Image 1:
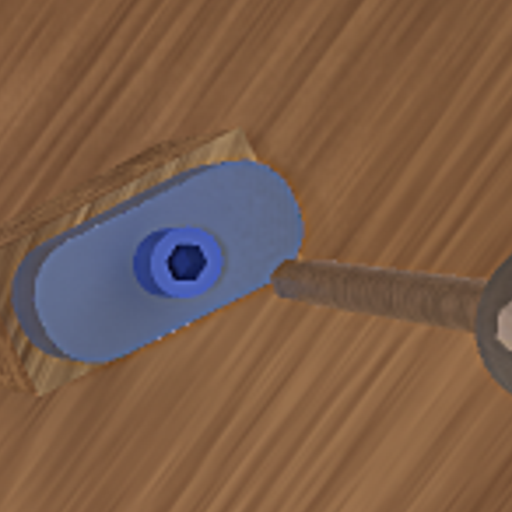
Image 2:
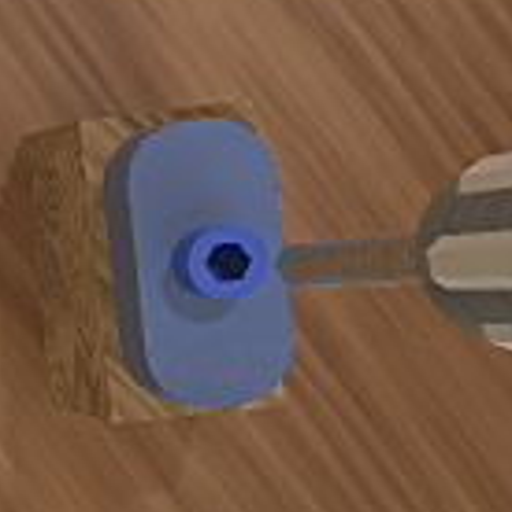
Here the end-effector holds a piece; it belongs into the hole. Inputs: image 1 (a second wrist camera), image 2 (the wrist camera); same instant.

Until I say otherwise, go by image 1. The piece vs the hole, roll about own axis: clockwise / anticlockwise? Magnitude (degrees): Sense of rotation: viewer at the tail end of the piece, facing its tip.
clockwise, 5 degrees

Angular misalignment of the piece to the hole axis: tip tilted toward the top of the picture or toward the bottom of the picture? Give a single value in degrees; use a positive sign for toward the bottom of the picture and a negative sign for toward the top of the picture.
-3

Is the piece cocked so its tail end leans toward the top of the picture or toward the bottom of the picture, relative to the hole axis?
down

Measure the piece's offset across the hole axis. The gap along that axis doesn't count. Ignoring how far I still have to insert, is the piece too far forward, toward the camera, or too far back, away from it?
It's too far back.

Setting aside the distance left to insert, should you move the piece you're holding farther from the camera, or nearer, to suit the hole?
Nearer

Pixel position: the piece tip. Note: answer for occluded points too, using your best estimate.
[290, 279]

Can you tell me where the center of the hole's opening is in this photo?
[186, 262]

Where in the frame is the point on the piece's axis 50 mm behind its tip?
[450, 302]

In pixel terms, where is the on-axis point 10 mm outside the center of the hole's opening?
[207, 261]

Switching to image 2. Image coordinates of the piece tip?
[298, 264]

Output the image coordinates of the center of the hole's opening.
[228, 262]

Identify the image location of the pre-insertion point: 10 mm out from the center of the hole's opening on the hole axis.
[249, 262]

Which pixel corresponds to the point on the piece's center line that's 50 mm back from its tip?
[426, 255]

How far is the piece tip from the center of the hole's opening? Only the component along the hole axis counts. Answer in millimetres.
40.7 mm

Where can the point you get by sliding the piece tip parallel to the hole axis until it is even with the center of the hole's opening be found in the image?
[207, 264]

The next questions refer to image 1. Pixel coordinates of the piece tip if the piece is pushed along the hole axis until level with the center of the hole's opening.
[194, 278]

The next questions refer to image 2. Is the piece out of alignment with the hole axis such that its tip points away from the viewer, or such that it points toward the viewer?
away

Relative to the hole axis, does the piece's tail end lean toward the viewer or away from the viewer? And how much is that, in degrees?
toward, 3 degrees
